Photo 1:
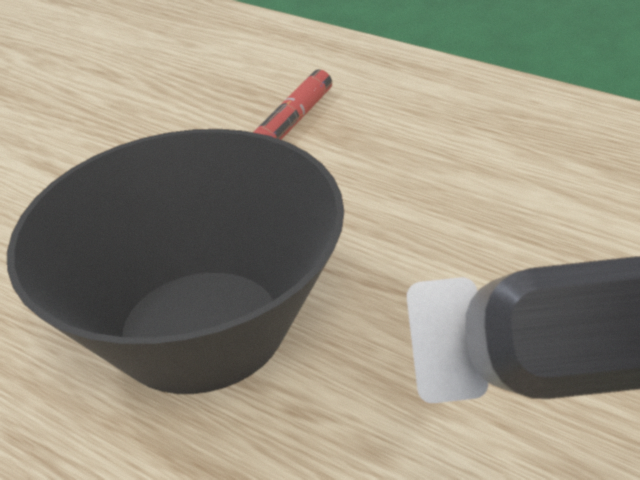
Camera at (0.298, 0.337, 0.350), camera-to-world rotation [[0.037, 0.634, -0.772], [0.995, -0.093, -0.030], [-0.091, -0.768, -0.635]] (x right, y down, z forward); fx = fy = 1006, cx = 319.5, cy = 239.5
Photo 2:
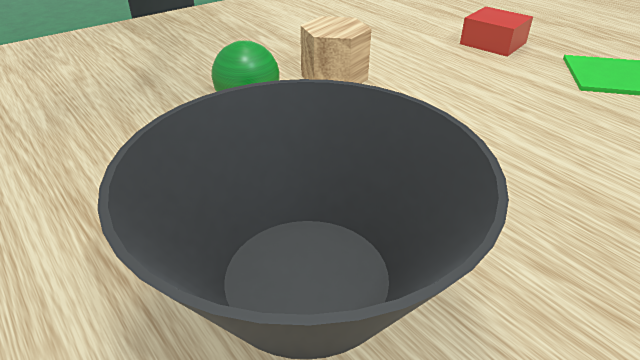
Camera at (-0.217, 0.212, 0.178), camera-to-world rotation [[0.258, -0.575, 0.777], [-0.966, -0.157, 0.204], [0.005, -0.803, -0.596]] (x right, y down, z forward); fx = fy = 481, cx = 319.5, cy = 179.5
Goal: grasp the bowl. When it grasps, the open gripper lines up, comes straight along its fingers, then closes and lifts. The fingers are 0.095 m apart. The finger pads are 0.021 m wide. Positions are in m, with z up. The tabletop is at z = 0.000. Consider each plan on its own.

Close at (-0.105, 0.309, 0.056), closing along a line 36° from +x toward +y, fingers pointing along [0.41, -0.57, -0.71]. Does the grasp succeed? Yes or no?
No

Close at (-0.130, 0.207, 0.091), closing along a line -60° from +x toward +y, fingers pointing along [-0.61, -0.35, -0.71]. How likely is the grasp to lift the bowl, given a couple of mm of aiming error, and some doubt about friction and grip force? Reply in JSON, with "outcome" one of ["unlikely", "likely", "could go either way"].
{"outcome": "unlikely"}
